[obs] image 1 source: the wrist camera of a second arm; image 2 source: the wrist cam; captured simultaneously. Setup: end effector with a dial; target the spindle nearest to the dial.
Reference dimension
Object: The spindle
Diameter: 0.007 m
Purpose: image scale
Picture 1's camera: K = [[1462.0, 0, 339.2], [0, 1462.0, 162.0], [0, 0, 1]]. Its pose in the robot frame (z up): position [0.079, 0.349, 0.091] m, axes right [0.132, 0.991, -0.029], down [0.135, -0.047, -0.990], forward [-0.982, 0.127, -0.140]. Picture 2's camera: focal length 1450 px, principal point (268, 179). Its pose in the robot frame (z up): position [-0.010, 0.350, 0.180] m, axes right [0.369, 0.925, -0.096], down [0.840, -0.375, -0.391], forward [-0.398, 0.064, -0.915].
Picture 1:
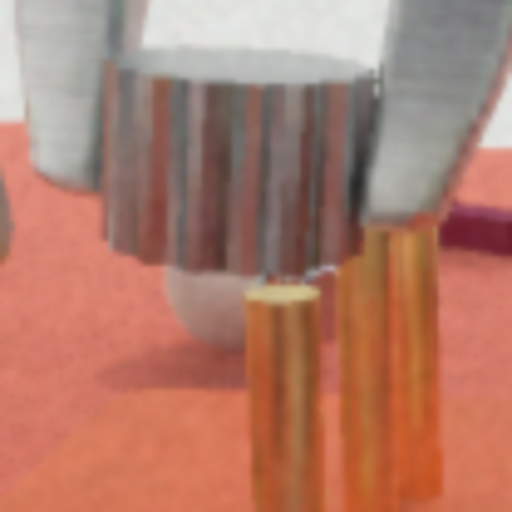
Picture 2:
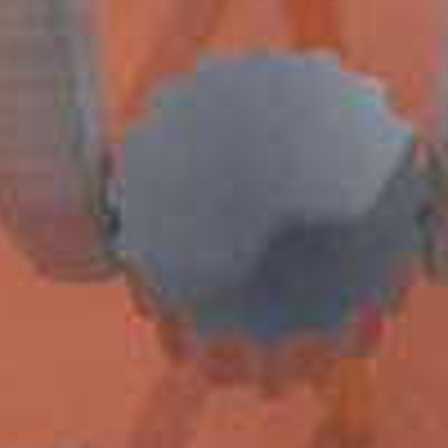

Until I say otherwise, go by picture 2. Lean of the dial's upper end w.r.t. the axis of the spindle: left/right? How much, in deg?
5 deg right
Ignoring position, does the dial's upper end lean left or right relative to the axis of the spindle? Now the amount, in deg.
5 deg right
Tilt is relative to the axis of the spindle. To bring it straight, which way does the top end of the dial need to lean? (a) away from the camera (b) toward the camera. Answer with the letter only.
a
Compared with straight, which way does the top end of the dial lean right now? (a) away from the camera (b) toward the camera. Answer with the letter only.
b
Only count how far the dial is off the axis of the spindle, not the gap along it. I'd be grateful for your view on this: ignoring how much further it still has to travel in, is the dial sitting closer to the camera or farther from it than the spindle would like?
farther
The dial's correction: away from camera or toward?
Toward the camera.
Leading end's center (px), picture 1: (234, 239)
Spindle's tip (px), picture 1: (281, 293)
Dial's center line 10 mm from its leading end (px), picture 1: (239, 133)
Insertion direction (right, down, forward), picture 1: [0.03, 0.99, 0.14]
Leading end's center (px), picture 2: (268, 255)
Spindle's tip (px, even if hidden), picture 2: (324, 274)
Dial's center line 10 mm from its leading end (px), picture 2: (268, 216)
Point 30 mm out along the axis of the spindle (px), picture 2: (297, 129)
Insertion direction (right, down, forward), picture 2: [0.10, 0.39, 0.92]
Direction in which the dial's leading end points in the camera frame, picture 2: [0.00, 0.35, 0.93]
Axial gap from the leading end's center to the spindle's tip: 5 mm
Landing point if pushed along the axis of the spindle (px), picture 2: (274, 274)
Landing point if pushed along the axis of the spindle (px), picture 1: (236, 291)
